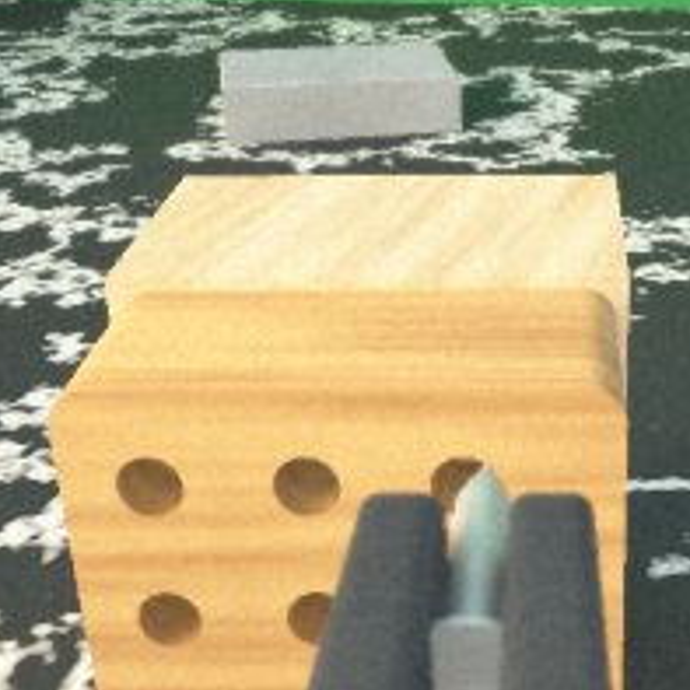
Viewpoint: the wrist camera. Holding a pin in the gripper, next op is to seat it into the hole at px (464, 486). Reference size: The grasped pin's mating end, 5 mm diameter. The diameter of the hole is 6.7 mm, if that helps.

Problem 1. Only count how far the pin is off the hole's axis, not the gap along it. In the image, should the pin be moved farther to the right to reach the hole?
No
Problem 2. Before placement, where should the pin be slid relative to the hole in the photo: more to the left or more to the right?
It should be slid more to the left.
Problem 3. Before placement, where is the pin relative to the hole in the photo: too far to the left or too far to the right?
It's too far to the right.
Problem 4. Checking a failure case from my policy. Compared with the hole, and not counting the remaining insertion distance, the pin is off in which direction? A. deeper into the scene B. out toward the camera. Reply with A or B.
B
